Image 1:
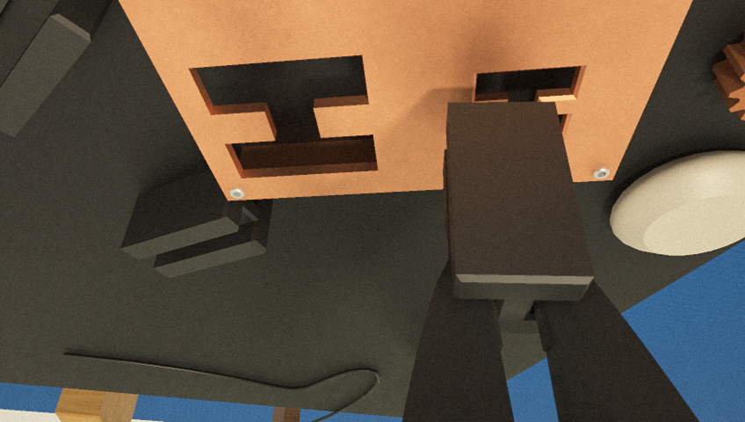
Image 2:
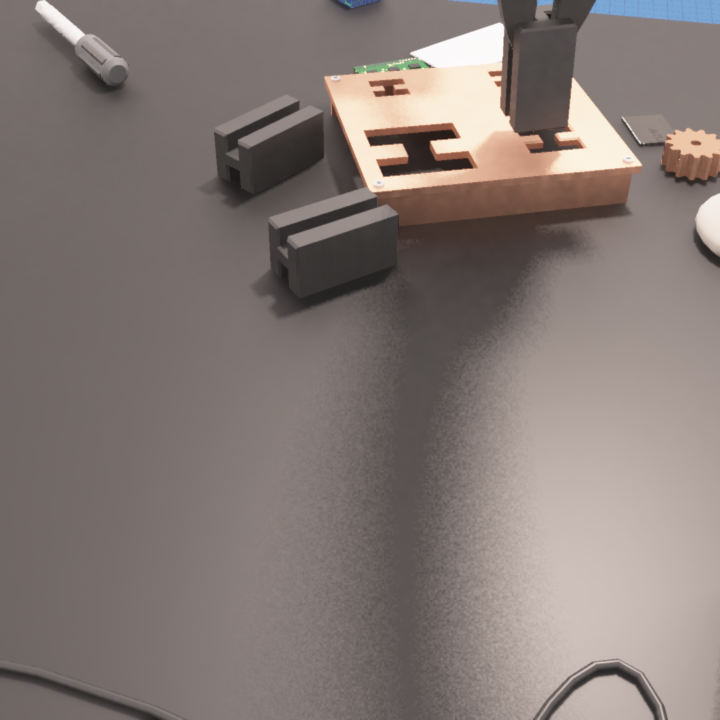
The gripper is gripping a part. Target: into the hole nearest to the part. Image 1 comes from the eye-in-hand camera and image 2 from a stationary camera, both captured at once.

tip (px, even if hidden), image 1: [493, 136]
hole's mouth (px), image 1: [522, 110]
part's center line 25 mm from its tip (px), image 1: [501, 204]
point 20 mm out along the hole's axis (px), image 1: [533, 159]
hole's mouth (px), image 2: [549, 136]
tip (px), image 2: [533, 118]
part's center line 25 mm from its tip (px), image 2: [536, 73]
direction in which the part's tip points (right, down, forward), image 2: [0.04, 0.77, 0.64]
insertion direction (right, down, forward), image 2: [-0.01, 0.76, 0.65]
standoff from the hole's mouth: 11 mm
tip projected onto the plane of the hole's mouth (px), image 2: [530, 137]
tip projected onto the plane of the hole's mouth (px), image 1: [489, 109]
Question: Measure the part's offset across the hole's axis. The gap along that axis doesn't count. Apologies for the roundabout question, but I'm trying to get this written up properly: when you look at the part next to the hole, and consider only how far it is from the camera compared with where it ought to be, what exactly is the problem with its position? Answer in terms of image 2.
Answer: It's too close to the camera
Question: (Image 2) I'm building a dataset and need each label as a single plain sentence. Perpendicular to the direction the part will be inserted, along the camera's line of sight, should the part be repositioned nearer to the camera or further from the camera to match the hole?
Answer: It should be repositioned further from the camera.
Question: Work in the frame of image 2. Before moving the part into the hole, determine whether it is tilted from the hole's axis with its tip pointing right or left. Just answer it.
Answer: right
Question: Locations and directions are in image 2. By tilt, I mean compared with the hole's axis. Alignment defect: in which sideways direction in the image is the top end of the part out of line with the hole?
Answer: Left
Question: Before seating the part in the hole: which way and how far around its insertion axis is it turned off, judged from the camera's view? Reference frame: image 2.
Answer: clockwise 2°
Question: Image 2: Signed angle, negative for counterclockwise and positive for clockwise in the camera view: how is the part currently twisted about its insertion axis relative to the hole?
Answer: 2°
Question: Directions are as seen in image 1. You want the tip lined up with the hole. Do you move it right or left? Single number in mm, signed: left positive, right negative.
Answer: -9
